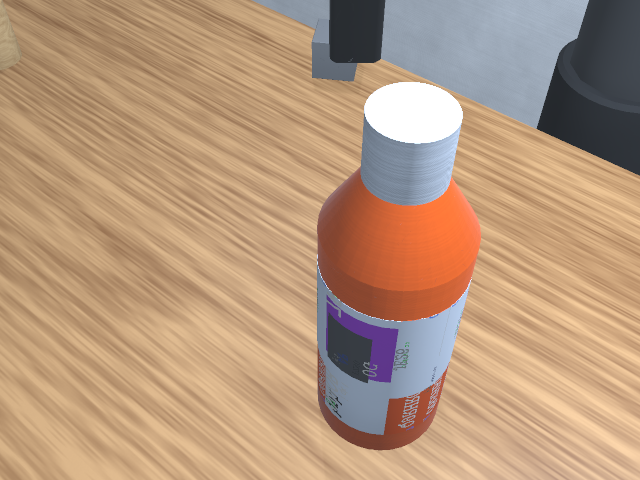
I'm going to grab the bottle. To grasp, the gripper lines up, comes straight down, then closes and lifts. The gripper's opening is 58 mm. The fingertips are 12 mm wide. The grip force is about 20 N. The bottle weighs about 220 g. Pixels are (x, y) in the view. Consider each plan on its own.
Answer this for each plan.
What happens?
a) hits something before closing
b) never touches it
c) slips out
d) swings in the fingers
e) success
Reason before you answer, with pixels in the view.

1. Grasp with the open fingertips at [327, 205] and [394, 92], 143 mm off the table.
Way in: clear.
The fingers overlap it by 19 mm from their tips.
They meet a corner or a slope.
That's too steep for friction to hold.
Answer: c

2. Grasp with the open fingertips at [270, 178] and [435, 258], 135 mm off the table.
Way in: clear.
Between the pads: nothing. They close 4 mm to the side of it.
Answer: b

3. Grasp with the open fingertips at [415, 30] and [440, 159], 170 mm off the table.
Way in: clear.
Between the pads: nothing. They close 9 mm short of it.
Answer: b

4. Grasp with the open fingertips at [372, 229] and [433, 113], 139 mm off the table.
Way in: clear.
The fingers overlap it by 22 mm from their tips.
Width at the pads: 27 mm
Once gripped, the pads press on it head-on.
Weight: about 220 g
Center of mass: [388, 306], 1 mm horizontally from the middle of where it's gripped
The pads can hold that.
Answer: e

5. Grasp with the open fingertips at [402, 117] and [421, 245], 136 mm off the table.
Way in: clear.
The fingers overlap it by 25 mm from their tips.
Width at the pads: 27 mm
Once gripped, the pads press on it head-on.
Weight: about 220 g
Center of mass: [388, 306], 2 mm horizontally from the middle of where it's gripped
The pads can hold that.
Answer: e
